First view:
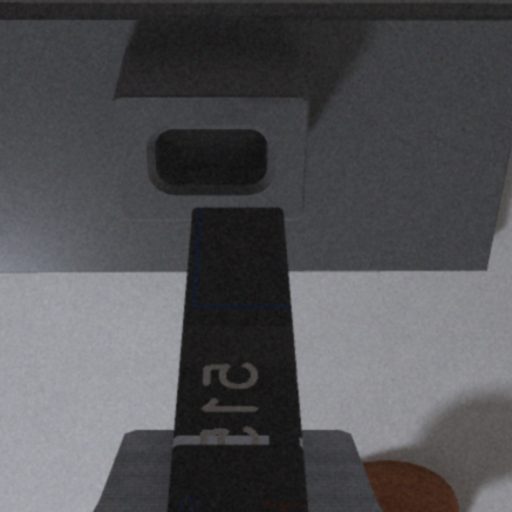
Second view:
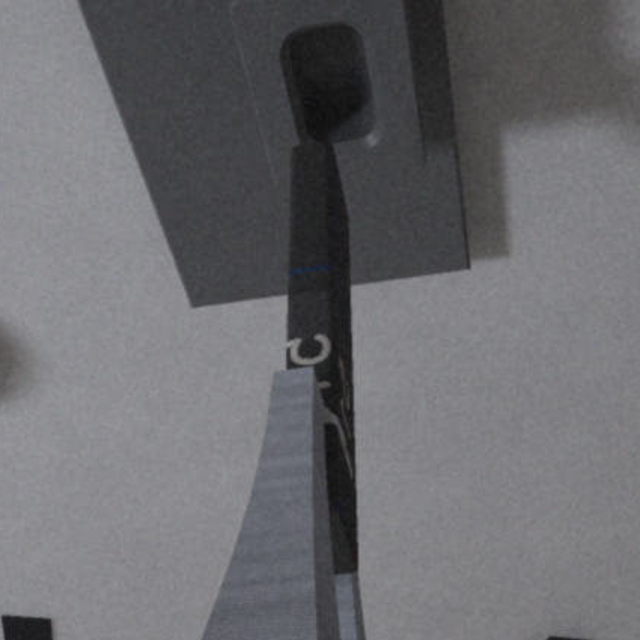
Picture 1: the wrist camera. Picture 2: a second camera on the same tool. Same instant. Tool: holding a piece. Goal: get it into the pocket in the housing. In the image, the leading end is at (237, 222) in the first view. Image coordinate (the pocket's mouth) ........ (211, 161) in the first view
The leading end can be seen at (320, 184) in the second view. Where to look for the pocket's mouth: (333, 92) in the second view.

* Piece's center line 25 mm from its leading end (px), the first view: (237, 313)
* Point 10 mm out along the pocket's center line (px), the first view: (210, 188)
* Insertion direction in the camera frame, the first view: [-0.01, -0.56, 0.83]
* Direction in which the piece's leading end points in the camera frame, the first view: [0.00, -0.56, 0.83]
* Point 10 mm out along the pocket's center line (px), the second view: (334, 131)
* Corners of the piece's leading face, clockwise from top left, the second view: (289, 145), (332, 138), (349, 221), (310, 227)
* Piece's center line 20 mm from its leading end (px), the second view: (321, 275)
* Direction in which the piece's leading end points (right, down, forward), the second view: [0.00, -0.77, 0.64]
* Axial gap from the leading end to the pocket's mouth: 16.1 mm
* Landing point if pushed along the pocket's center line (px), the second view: (320, 119)
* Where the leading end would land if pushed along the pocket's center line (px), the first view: (236, 175)
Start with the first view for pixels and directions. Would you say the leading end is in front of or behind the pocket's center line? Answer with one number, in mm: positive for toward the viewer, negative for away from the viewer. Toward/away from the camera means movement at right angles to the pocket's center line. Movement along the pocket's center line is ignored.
-3.0
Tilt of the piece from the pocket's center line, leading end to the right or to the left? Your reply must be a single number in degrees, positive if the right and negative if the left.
1
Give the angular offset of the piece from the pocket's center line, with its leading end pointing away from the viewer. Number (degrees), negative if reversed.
0
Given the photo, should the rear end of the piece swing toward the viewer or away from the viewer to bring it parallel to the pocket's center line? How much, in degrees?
0 degrees
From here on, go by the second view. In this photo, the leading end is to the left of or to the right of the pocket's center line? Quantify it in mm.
Left, 2.2 mm
